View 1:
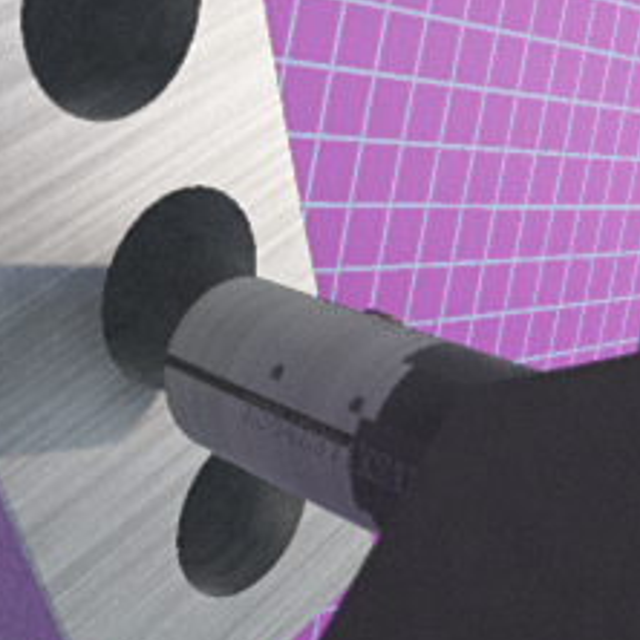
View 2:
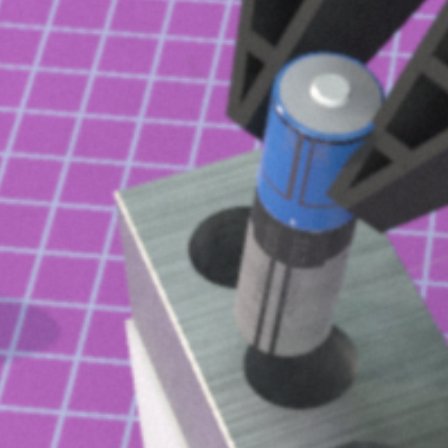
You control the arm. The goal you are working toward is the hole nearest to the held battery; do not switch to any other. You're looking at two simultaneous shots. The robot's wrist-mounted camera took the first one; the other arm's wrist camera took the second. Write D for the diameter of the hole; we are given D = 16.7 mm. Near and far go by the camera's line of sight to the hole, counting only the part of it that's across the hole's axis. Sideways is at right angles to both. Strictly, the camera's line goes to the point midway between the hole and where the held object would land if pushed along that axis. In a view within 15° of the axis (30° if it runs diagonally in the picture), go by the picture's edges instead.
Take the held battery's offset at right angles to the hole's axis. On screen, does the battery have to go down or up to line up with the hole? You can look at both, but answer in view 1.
Up

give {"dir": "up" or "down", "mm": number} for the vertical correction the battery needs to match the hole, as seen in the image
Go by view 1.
{"dir": "up", "mm": 4}

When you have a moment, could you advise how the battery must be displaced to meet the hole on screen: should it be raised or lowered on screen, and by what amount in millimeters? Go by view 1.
Raised, 4 mm

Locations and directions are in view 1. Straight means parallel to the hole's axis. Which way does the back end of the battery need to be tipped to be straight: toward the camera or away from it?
The back end needs to be tipped away from the camera.

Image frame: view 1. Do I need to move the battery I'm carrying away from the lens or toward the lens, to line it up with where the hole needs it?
I need to move it toward the lens.

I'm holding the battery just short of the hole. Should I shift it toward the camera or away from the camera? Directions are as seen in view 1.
I should shift it toward the camera.

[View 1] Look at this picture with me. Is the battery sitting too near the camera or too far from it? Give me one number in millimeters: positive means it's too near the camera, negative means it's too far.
-5 mm
